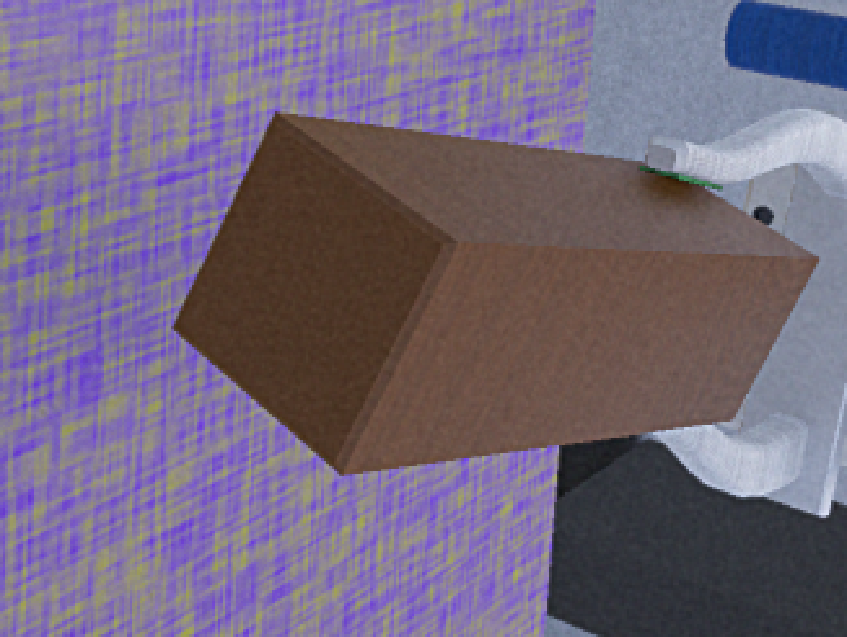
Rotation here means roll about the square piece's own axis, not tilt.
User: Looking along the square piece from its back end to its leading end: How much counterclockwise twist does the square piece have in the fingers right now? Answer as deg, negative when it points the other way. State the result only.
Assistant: 17

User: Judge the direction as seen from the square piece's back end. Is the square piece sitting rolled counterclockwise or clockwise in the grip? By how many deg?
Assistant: 17 degrees counterclockwise

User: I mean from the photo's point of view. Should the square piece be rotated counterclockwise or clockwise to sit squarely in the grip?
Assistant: counterclockwise

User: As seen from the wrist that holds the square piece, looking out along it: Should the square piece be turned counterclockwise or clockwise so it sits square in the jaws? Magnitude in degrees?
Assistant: 17 degrees clockwise
